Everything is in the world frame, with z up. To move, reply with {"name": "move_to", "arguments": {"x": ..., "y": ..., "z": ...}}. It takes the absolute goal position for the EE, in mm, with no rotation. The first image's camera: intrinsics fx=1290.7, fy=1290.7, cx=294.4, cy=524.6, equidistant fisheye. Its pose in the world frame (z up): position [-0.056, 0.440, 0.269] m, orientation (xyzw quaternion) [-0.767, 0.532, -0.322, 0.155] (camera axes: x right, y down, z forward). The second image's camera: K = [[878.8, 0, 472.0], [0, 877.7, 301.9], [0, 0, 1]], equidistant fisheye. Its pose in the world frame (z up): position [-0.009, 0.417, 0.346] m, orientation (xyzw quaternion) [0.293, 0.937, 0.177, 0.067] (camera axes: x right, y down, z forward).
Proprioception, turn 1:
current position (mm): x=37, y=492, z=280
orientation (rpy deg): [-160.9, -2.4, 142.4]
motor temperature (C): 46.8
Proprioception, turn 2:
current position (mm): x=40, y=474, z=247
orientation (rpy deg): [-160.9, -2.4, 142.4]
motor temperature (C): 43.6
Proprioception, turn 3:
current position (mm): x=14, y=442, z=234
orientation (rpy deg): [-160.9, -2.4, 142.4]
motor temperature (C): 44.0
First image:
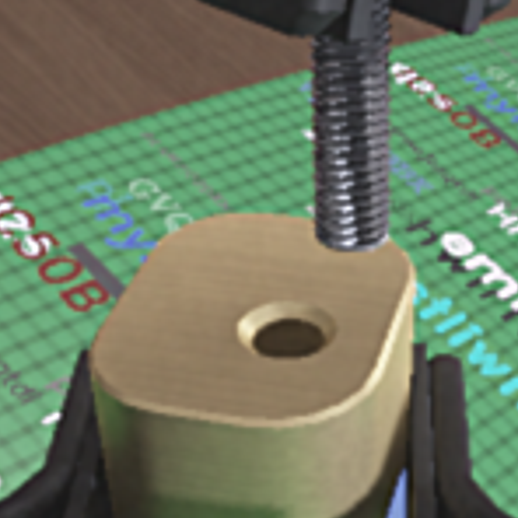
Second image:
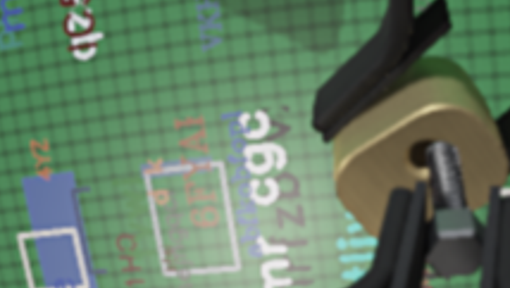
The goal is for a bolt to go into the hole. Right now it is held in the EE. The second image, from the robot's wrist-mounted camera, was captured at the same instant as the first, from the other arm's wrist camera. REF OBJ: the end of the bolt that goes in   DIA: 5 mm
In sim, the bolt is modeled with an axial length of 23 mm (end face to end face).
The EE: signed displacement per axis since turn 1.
x=-23, y=-50, z=-46
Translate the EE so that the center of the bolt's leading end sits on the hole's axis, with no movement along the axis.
{"name": "move_to", "arguments": {"x": 19, "y": 447, "z": 232}}
